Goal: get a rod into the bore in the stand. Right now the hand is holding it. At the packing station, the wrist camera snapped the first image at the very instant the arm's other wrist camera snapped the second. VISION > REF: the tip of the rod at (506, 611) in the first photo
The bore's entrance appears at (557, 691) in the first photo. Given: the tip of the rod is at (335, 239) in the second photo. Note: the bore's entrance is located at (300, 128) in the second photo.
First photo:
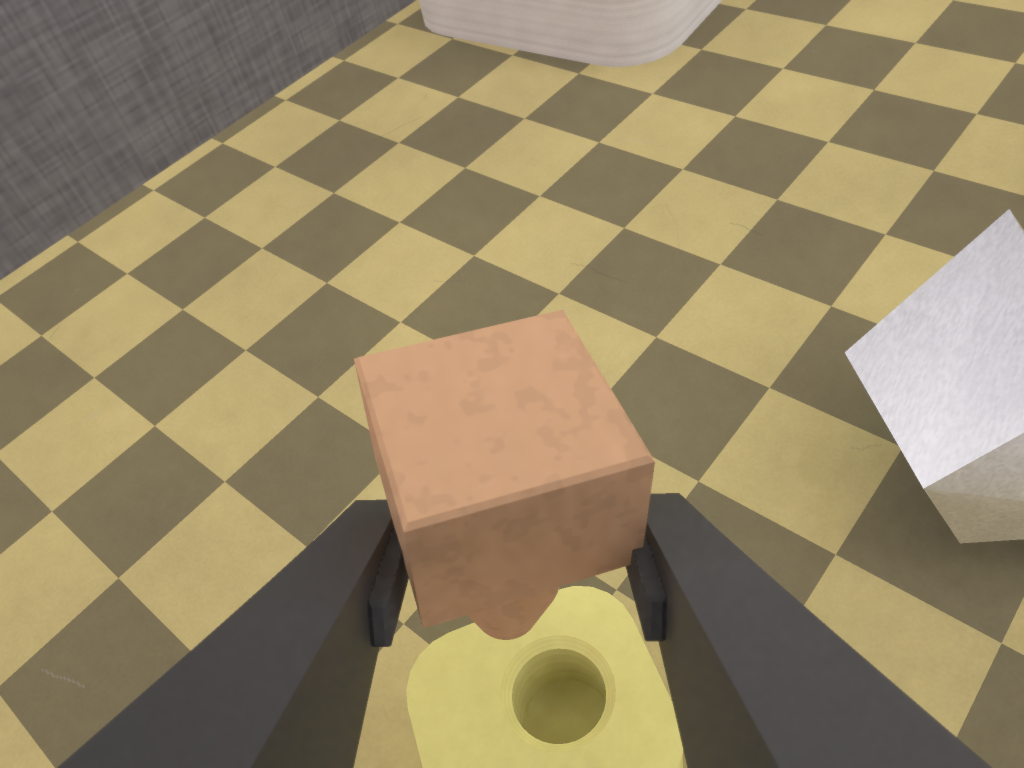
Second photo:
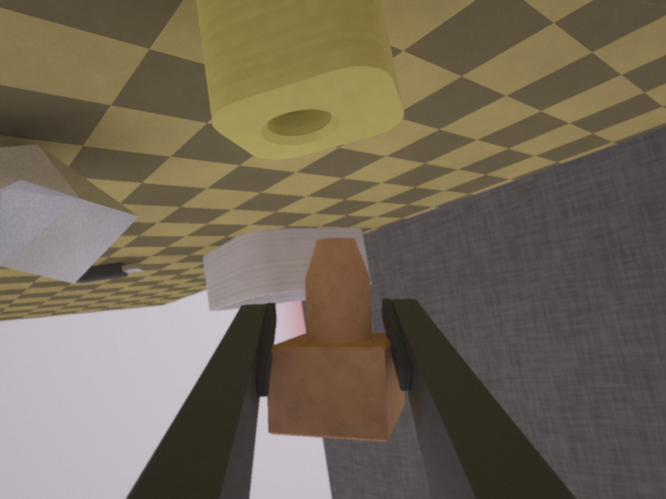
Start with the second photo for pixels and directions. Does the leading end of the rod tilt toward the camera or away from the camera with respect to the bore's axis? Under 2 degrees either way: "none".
Toward
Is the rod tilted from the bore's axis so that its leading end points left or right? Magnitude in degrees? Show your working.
Leading end at (335, 239)
30 mm back along its center line: (341, 386)
If it were straight, that would be at (361, 387)
The difference has a component of 19.7 px left
At about 5.0 px/mm, that's 19.7 / 5.0 = 3.9 mm
Its back end leans asin(3.9 / 30) = 7° that way, so its leading end points right
=> Right, 7 degrees
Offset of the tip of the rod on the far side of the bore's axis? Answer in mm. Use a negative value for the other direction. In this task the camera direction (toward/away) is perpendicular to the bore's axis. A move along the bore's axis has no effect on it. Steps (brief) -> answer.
The second photo: leading end at (335, 239), bore at (300, 128)
The first photo: leading end at (506, 611), bore at (557, 691)
Let g be the gap along the axis, d the offset away from the second photo's camera, and s the offset to the right in the second photo
s ≈ 3.5 mm
In the second photo it looks 23.1 mm out along the axis: 0.91 g + 0.41 d - 0.01 s = 23.1
In the first photo it looks 10.7 mm out along the axis: 0.35 g + 0.92 d + 0.2 s = 10.7
Solving: g = 24.8 mm, d = 1.4 mm
=> 1.4
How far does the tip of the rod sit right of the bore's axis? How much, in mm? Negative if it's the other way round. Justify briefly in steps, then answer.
Leading end at (335, 239), bore at (300, 128)
Gap along the axis ≈ 24.6 mm
Pushed straight in, it lands at (317, 128)
Its miss has a component of 16.3 px right
Scale that way ≈ 4.68 px/mm
Offset = 16.3 / 4.68 = 3.5 mm
=> 3.5
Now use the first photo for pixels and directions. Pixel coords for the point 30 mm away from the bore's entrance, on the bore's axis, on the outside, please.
(528, 600)
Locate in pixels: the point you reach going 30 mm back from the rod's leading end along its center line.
(496, 450)
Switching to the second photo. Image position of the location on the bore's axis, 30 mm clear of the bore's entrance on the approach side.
(323, 266)
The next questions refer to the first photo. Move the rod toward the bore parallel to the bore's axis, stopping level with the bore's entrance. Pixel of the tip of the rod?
(533, 683)
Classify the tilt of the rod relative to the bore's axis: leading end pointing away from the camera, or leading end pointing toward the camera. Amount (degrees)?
Toward, 4 degrees
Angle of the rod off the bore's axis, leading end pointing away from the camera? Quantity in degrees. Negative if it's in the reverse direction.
-4
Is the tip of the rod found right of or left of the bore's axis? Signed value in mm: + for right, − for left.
-3.0
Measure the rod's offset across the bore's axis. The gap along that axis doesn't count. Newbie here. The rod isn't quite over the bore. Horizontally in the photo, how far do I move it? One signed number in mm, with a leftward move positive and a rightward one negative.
-3.0 mm
